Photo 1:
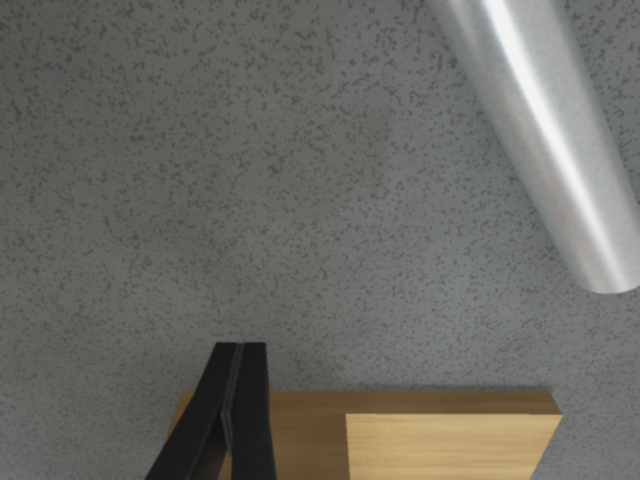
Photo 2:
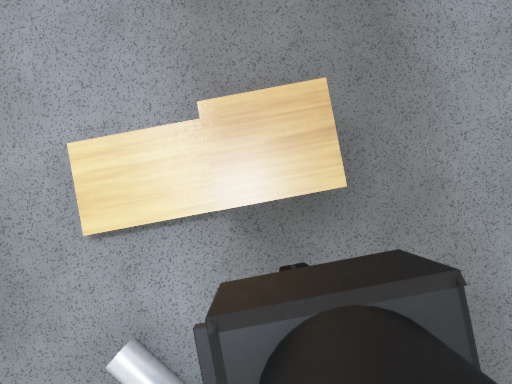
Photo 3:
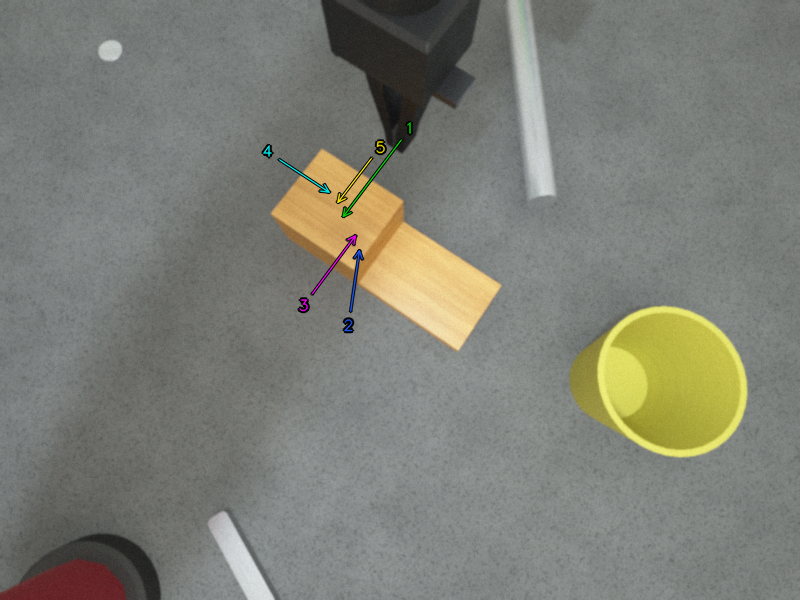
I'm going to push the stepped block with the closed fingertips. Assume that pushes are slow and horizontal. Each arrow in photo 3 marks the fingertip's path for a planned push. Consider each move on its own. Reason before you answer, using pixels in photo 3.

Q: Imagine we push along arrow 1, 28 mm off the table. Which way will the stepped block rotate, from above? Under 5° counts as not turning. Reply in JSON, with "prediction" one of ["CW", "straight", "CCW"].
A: Center of mass: [362, 236]
Path: [401, 139] to [343, 216]
Looking along the push, its line passes 18 mm right of the center of mass.
Pushing on the right turns it counterclockwise.
Answer: {"prediction": "CCW"}

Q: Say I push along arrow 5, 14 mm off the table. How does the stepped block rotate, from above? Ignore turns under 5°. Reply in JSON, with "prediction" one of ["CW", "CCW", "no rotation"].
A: Center of mass: [362, 236]
Path: [371, 158] to [337, 202]
Looking along the push, its line passes 33 mm right of the center of mass.
Pushing on the right turns it counterclockwise.
Answer: {"prediction": "CCW"}
